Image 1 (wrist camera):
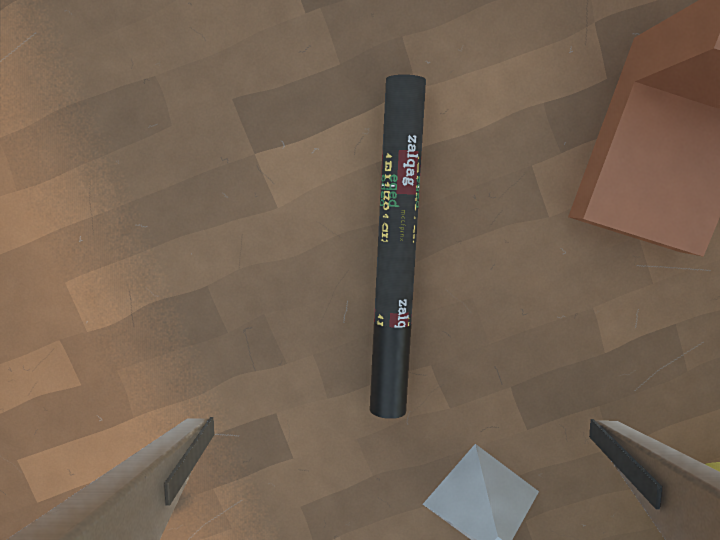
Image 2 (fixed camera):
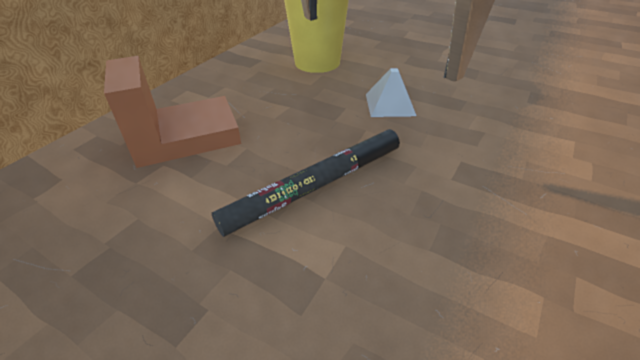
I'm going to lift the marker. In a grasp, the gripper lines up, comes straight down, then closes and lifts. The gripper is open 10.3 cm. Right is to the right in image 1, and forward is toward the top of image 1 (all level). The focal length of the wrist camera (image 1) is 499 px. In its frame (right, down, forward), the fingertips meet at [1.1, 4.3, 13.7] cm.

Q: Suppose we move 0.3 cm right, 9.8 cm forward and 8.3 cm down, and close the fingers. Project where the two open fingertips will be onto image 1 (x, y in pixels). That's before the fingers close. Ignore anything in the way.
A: [272, 108] and [523, 108]

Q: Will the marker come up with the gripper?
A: Yes

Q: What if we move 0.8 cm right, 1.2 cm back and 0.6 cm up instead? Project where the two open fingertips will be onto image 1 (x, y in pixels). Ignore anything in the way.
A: [240, 479] and [627, 481]

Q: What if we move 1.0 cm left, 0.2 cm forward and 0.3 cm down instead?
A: [180, 413] and [548, 415]

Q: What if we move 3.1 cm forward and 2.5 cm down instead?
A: [233, 297] and [560, 298]

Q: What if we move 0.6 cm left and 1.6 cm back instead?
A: [193, 480] and [562, 482]

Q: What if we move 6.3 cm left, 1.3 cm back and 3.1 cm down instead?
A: [59, 419] and [359, 421]

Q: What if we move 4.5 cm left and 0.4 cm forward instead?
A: [51, 410] and [425, 412]

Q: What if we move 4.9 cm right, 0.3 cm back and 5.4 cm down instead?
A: [384, 369] and [654, 370]
